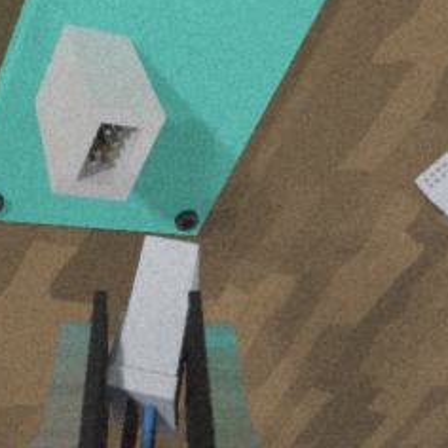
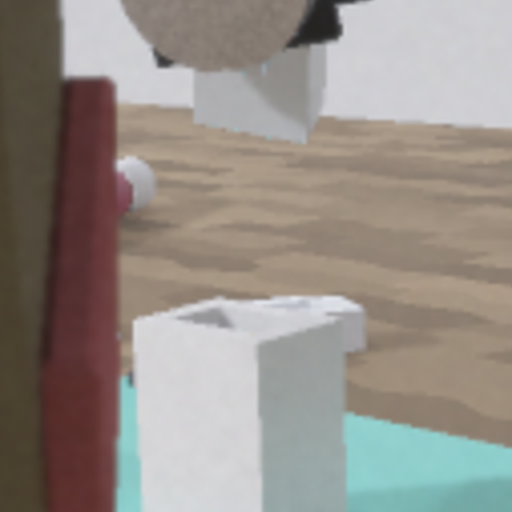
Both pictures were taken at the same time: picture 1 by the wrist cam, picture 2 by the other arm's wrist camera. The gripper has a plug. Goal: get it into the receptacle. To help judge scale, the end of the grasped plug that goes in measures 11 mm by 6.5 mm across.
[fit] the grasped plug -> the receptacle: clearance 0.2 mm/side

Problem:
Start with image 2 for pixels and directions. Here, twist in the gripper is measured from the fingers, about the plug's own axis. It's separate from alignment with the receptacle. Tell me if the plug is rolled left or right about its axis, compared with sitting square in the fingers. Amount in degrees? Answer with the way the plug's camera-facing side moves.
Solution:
Right, 3°

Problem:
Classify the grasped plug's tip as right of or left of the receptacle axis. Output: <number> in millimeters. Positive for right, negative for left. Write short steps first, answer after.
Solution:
Leading end at (259, 115), receptacle at (236, 319)
Gap along the axis ≈ 19.1 mm
Pushed straight in, it lands at (266, 310)
Its miss has a component of 30.0 px right
Scale that way ≈ 10.29 px/mm
Offset = 30.0 / 10.29 = 2.9 mm
Answer: 2.9

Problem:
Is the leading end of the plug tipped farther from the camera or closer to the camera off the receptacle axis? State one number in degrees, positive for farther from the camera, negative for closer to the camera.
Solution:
31

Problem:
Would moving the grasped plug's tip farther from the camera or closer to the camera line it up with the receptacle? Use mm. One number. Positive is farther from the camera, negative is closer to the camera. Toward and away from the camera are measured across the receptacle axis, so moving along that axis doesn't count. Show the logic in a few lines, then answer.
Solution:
Image 2: leading end at (259, 115), receptacle at (236, 319)
Image 1: leading end at (173, 260), receptacle at (109, 155)
Let g be the gap along the axis, d the offset away from image 2's camera, and s the offset to the right in image 2
s ≈ 2.9 mm
In image 2 it looks 19.3 mm out along the axis: 0.97 g + 0.22 d = 19.3
In image 1 it looks 3.7 mm across the axis (right is positive): 0.99 d + 0.17 s = 3.7
Solving: g = 19.2 mm, d = 3.2 mm
Answer: -3.2

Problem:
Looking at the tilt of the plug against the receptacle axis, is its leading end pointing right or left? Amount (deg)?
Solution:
Left, 2°

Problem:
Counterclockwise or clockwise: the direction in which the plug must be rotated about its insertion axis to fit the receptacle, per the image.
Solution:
clockwise

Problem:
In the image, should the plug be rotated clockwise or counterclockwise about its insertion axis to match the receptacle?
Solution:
clockwise
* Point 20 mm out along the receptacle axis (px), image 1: (143, 265)
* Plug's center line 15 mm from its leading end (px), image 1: (147, 389)
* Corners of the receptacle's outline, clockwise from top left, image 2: (170, 318), (219, 305), (304, 320), (255, 333)
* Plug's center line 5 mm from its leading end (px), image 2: (260, 72)
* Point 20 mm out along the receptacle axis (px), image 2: (228, 111)
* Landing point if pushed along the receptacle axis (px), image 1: (135, 158)
